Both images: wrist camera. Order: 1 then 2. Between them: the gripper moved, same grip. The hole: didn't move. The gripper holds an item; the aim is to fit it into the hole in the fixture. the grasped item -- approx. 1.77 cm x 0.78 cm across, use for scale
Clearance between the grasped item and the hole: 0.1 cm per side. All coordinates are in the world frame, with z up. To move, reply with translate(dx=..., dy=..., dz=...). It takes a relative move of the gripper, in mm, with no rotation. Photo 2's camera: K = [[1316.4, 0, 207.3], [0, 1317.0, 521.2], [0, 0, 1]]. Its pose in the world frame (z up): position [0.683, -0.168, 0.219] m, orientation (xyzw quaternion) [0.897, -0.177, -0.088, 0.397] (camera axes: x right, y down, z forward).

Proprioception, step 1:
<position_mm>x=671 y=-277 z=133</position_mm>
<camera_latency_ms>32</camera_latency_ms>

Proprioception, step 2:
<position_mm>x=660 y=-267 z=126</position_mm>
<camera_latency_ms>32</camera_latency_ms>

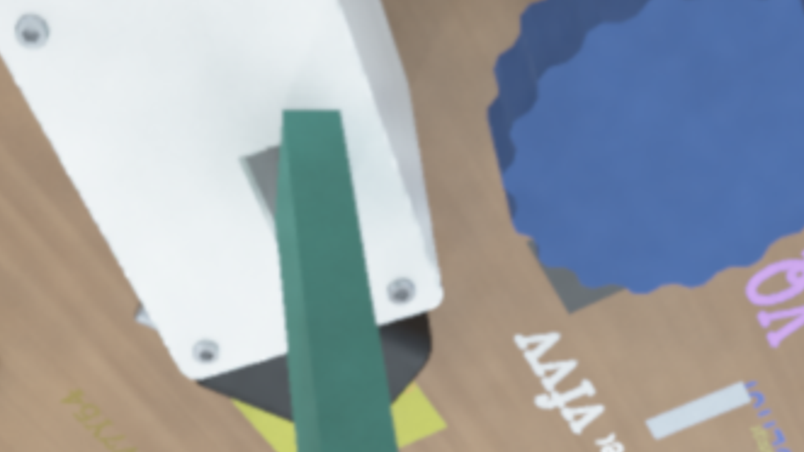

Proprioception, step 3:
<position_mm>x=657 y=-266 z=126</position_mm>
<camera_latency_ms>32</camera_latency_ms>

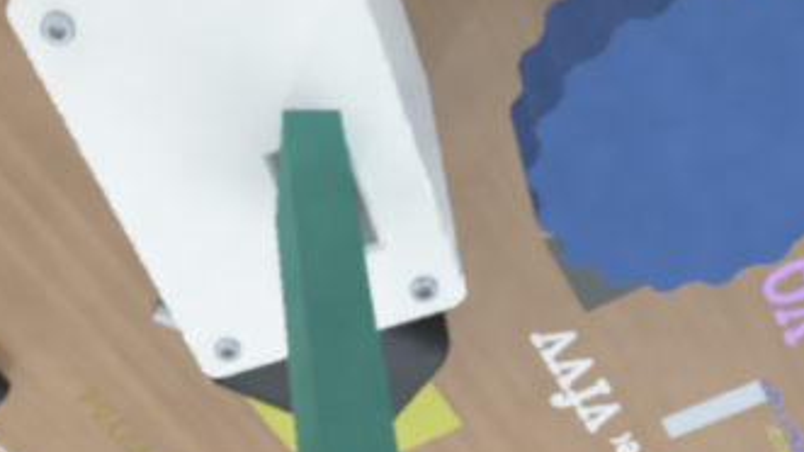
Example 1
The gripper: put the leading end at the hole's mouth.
translate(dx=1, dy=-7, dz=0)
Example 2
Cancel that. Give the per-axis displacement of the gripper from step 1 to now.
x=-14 y=11 z=-7
